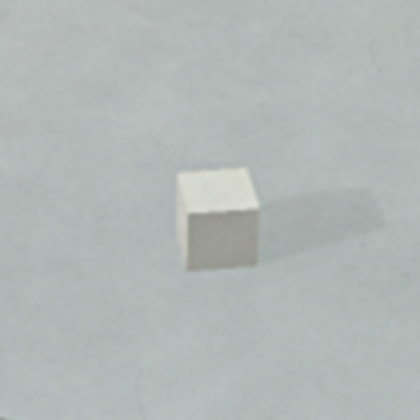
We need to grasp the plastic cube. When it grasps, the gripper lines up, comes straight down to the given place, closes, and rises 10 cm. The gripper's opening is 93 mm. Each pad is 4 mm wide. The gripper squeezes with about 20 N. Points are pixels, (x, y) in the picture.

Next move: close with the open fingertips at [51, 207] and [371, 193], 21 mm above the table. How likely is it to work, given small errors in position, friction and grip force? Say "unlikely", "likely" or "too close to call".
too close to call
